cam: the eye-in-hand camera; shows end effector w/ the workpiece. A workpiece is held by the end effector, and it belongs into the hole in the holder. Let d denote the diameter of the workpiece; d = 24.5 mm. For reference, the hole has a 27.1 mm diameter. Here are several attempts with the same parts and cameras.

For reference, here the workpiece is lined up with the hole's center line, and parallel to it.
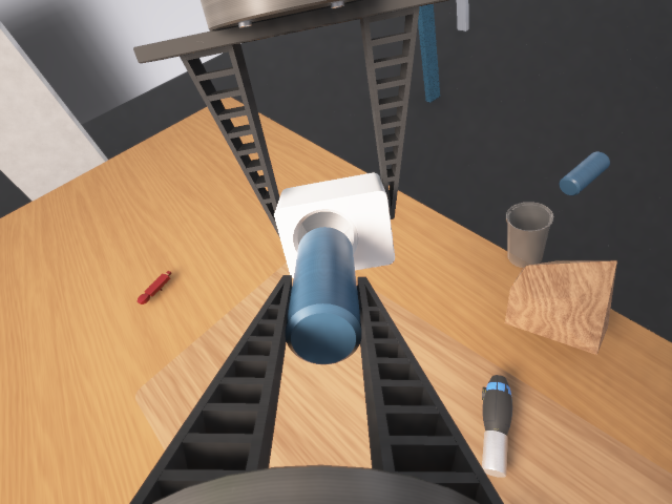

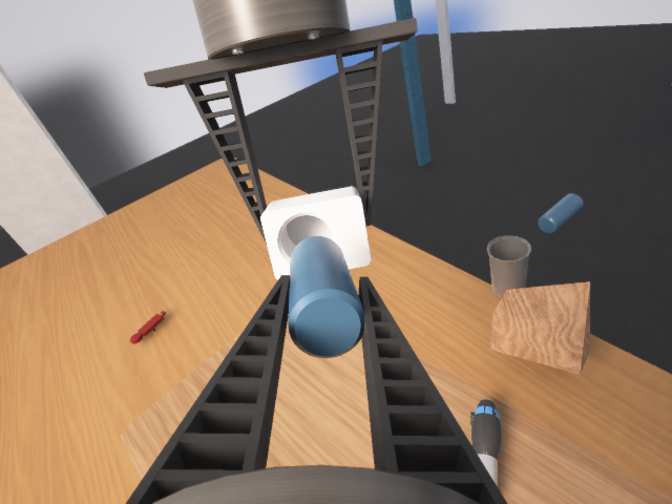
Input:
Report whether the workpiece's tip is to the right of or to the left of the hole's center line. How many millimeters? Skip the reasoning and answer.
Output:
6 mm right

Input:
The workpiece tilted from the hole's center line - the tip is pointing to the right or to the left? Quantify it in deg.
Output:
5 deg left

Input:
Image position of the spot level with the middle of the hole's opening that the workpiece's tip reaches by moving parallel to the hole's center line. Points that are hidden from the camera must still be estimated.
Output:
(318, 242)

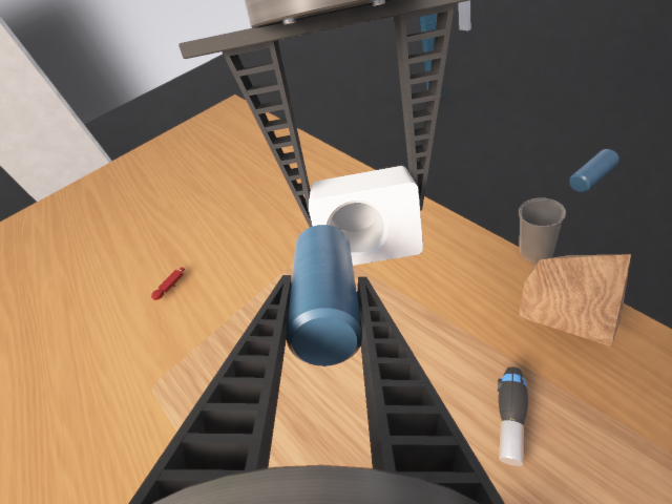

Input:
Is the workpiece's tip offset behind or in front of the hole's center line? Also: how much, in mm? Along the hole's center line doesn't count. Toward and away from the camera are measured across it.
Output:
1 mm in front

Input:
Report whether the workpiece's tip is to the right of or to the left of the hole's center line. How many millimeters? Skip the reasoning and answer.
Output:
17 mm left

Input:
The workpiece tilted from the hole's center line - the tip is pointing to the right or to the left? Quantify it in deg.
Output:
1 deg left

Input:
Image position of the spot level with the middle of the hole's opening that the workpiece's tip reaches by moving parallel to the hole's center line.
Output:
(323, 230)

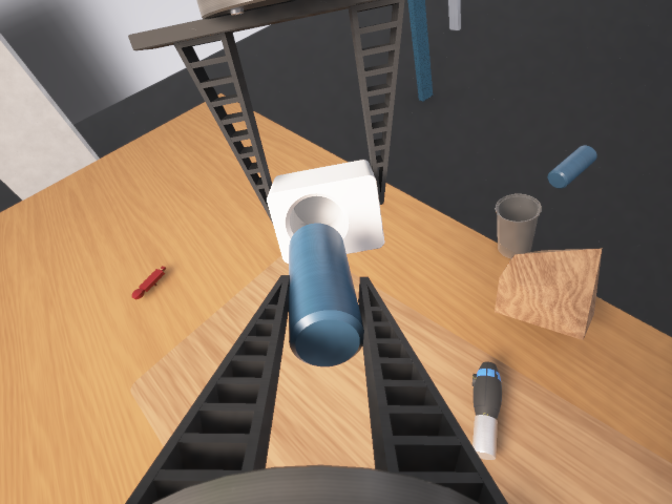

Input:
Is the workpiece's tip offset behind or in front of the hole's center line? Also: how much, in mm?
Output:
2 mm behind

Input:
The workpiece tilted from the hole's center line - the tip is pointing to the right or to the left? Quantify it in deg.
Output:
4 deg left

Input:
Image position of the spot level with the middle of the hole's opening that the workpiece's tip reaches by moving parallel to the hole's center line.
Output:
(316, 227)

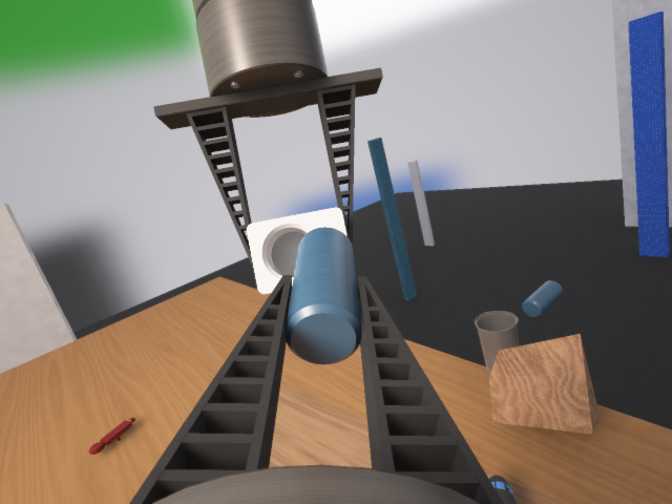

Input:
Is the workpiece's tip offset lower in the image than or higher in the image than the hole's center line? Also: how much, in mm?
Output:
1 mm lower

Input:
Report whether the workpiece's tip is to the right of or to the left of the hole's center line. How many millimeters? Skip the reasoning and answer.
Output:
18 mm right

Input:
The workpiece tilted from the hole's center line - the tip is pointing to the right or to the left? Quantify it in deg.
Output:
2 deg right

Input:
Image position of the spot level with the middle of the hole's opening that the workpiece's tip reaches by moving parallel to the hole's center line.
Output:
(324, 253)

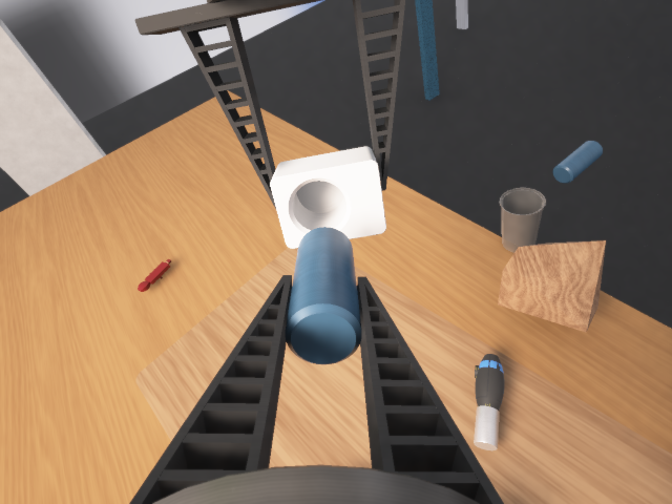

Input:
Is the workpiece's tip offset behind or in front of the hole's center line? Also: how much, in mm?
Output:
10 mm behind

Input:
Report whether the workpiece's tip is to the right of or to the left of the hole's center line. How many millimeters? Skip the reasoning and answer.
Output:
4 mm right

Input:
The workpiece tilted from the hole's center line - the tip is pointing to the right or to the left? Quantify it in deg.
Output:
0 deg

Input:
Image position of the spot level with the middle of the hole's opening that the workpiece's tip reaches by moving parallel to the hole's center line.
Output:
(325, 227)

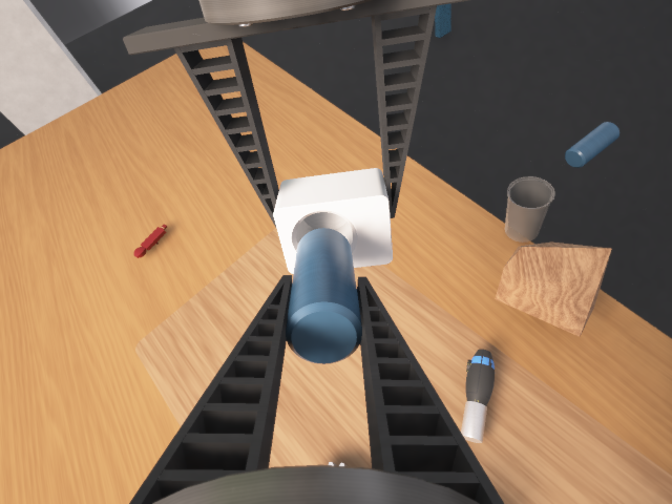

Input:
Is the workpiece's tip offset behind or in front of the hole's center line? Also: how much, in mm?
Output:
0 mm

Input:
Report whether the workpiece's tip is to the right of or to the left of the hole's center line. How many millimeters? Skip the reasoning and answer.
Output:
0 mm

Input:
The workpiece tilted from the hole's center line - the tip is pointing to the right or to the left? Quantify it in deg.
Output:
1 deg left

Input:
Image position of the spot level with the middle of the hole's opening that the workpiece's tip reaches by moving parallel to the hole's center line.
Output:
(324, 238)

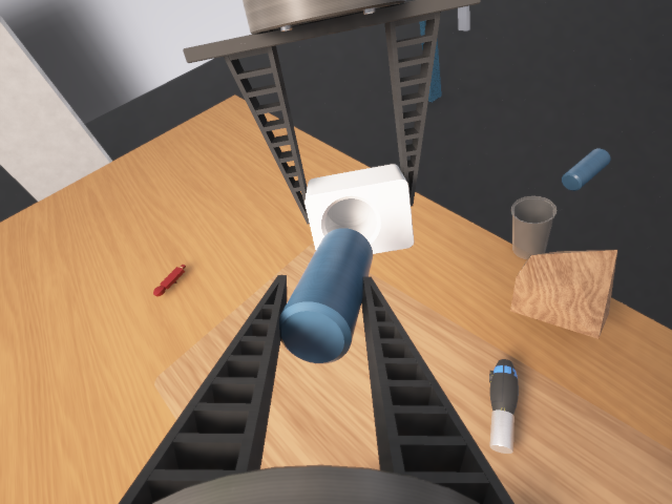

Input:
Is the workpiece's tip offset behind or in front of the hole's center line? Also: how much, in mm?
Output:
1 mm in front

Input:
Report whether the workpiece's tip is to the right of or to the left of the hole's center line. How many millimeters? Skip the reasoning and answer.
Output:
3 mm left

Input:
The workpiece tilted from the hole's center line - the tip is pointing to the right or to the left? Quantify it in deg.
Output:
12 deg right

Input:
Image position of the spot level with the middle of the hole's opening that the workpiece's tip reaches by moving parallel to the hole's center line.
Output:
(344, 224)
